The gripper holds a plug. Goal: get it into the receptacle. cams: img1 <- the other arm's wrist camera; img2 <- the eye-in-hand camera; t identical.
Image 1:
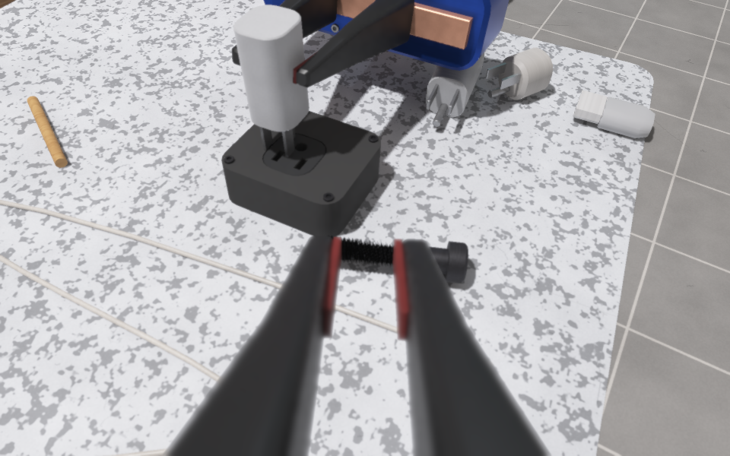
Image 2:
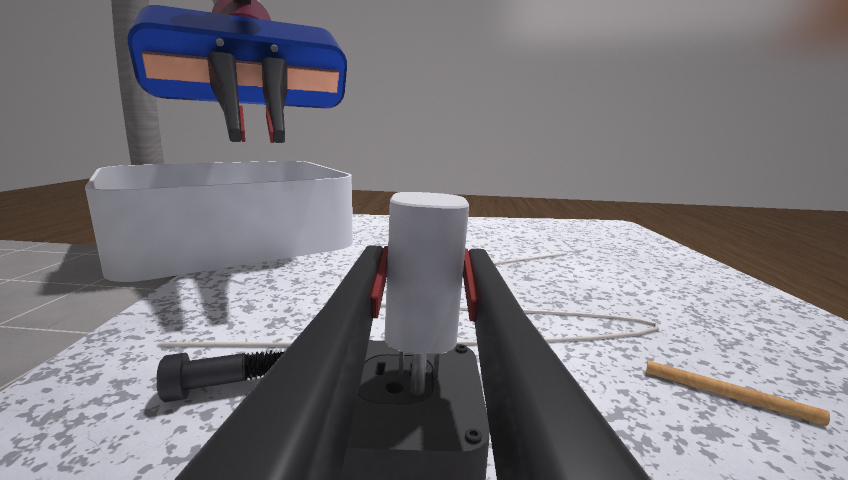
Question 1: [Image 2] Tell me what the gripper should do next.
Move the plug 0.77 cm to the left and 0.37 cm further from the camera. Then push it straight in.
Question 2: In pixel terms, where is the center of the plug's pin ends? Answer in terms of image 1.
[284, 143]
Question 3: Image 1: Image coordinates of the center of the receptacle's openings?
[294, 153]
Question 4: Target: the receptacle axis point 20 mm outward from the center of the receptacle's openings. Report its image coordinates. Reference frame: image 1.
[292, 120]
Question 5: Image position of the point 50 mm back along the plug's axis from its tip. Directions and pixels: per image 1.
[272, 55]
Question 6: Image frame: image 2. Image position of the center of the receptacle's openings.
[396, 377]
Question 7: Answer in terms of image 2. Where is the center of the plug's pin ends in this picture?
[417, 382]
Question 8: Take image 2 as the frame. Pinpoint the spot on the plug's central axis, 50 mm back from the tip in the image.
[426, 246]
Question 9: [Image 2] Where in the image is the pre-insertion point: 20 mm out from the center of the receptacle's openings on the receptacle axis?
[396, 327]
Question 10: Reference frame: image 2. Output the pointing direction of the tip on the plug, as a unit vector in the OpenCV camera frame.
[-0.06, 0.97, 0.25]
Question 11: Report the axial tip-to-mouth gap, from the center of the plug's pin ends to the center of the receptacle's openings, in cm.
0.06 cm
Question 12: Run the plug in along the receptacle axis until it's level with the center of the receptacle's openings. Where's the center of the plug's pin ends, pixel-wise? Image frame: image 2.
[417, 383]
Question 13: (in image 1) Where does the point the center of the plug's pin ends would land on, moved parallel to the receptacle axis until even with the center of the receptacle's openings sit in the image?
[284, 144]
